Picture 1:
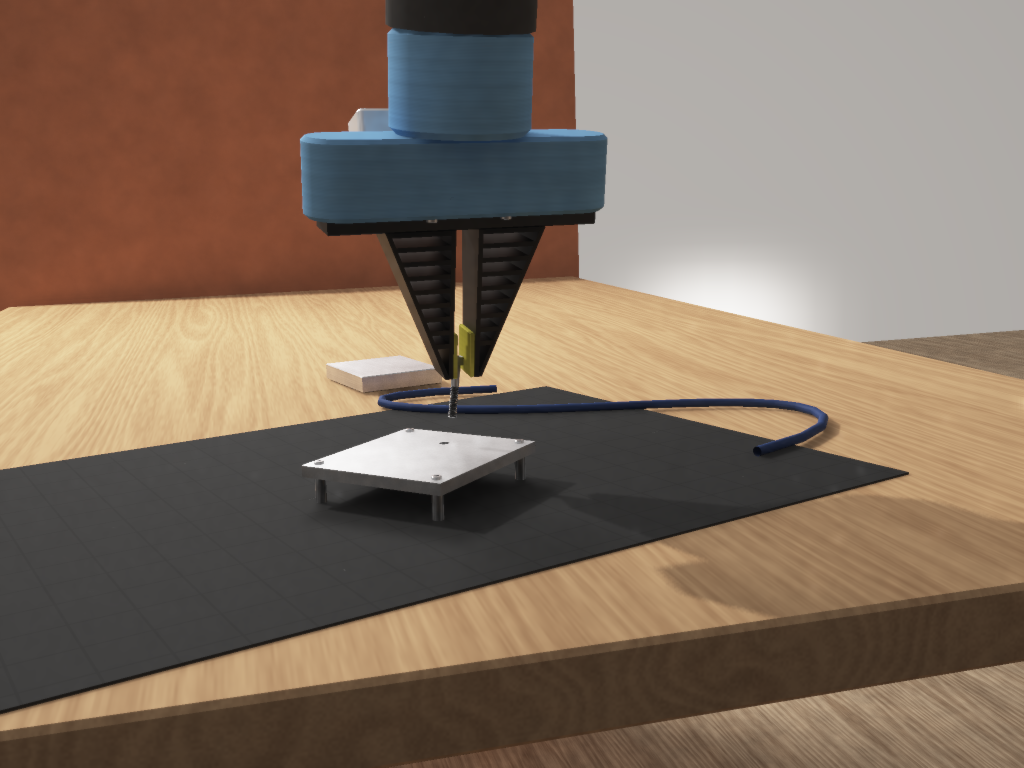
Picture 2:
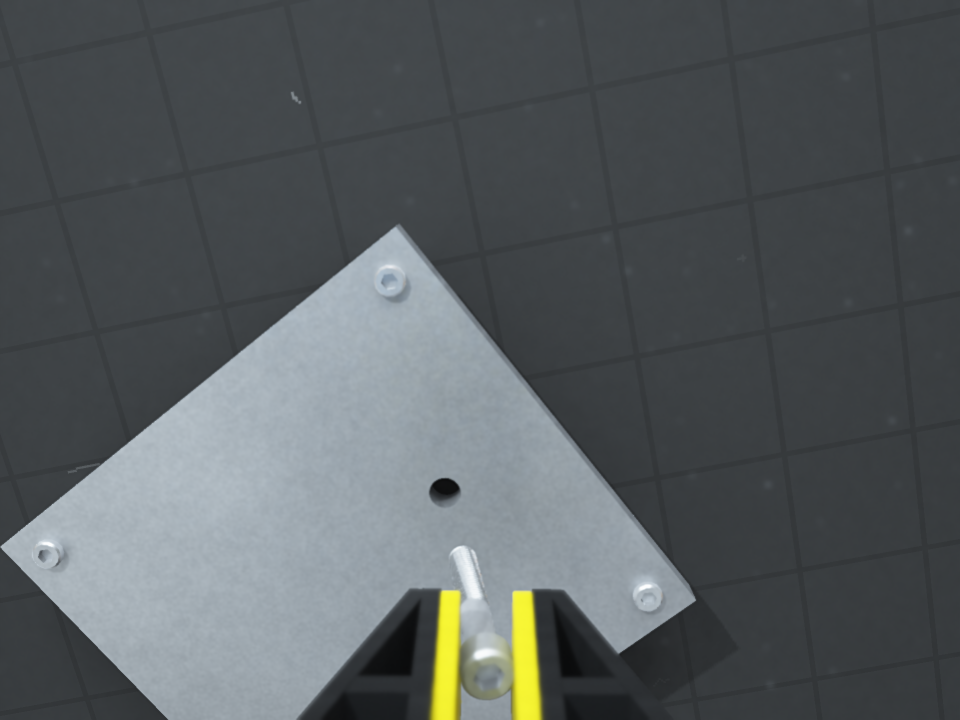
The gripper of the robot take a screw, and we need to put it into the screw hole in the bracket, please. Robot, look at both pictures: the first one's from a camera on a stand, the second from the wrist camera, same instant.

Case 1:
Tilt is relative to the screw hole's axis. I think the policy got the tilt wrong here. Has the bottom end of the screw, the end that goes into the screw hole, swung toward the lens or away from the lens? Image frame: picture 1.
toward
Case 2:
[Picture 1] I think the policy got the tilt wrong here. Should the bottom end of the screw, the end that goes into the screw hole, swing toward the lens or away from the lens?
away
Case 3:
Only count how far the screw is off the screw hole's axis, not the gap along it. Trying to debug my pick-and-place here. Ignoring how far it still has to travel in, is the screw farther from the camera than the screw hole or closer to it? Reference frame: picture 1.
Closer
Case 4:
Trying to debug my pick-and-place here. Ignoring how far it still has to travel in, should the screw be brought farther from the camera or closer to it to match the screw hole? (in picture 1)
Farther
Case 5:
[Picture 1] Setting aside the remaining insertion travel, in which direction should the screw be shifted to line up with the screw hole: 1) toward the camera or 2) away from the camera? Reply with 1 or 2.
2
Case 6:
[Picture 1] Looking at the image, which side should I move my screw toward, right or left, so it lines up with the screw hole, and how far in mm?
Left, 4 mm
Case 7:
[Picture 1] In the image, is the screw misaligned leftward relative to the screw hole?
No
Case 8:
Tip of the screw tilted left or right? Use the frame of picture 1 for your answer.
Left
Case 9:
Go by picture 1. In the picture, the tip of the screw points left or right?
left
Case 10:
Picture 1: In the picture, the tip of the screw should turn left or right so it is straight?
right
